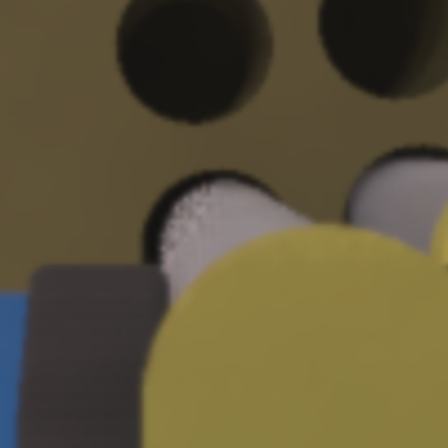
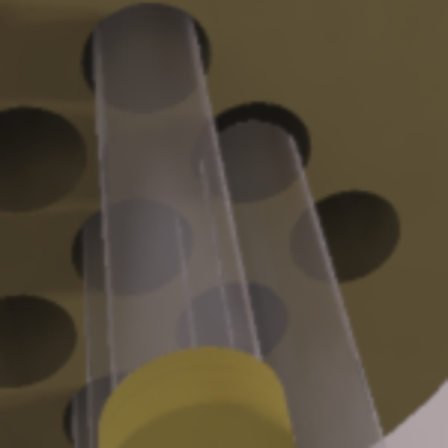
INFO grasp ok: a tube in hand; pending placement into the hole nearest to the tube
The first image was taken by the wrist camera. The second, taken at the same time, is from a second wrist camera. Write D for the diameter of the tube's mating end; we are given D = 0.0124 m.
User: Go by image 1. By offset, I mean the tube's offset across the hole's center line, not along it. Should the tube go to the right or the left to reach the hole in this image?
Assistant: The left
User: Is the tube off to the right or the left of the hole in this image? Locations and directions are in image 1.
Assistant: The right
